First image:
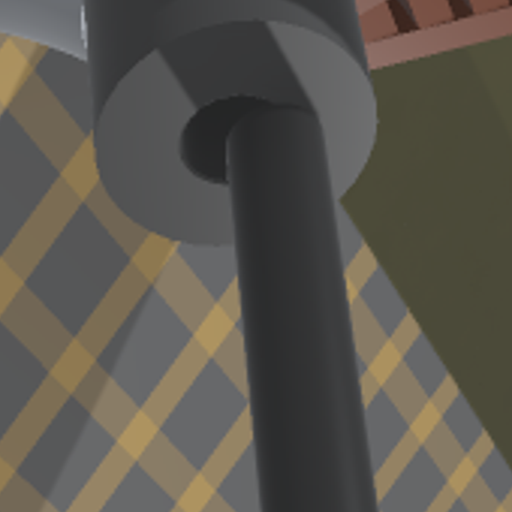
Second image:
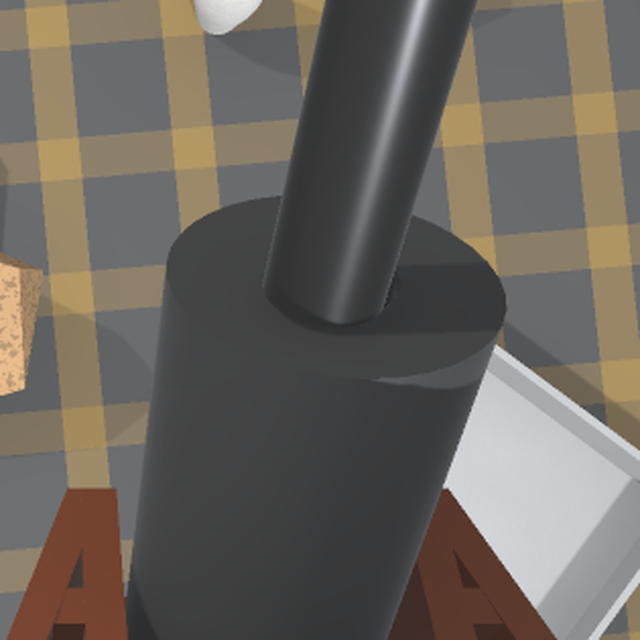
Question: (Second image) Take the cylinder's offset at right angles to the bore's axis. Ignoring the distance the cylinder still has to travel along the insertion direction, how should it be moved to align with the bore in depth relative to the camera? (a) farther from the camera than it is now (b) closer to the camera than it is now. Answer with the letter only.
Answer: a
